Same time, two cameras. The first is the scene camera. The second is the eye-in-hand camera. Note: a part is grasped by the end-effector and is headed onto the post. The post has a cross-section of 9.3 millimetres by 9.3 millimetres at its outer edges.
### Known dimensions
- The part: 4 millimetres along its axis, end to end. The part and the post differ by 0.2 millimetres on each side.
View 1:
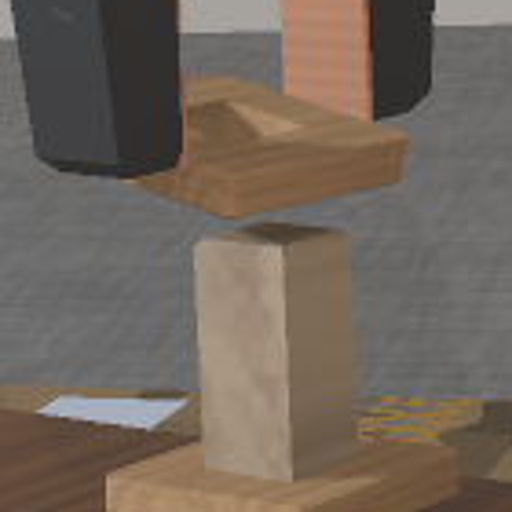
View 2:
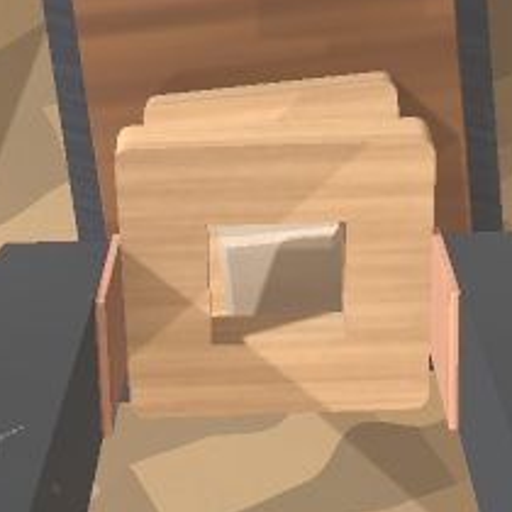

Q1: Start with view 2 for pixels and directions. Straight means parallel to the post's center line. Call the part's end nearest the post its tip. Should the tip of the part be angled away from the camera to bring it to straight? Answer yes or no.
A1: yes
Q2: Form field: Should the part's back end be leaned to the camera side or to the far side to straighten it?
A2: The back end should be leaned 10.0° to the camera side.
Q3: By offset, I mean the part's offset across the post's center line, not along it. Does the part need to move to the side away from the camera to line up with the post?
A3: Yes
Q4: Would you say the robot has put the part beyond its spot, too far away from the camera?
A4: No
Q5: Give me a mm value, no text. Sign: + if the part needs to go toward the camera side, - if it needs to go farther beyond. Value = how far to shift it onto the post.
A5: -4.7
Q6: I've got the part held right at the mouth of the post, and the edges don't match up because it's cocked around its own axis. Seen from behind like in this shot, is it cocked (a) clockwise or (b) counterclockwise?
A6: a
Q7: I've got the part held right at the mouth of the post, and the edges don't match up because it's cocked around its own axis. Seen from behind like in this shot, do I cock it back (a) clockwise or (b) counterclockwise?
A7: b
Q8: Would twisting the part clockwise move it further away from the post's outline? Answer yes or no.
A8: Yes
